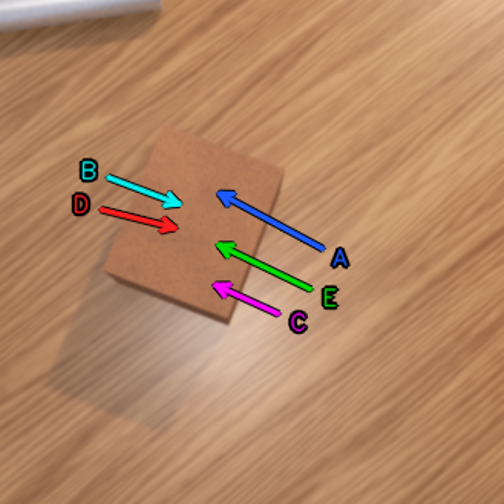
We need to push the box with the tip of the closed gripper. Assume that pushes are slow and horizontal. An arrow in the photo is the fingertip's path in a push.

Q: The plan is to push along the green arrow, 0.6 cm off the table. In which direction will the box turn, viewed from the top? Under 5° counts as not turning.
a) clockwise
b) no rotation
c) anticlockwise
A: b
